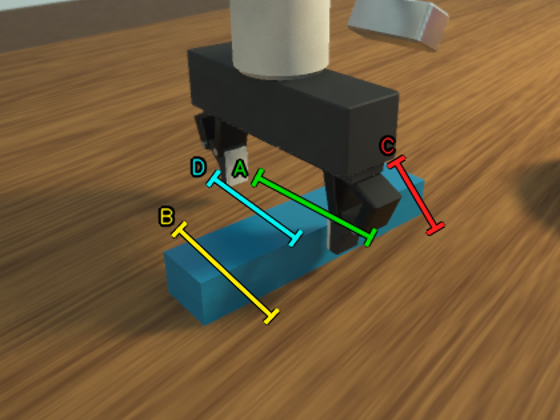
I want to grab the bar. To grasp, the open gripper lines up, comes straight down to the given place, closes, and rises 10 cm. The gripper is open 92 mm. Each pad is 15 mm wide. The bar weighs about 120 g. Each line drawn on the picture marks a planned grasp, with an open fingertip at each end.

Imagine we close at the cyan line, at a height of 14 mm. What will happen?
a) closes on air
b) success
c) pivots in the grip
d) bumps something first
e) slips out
d
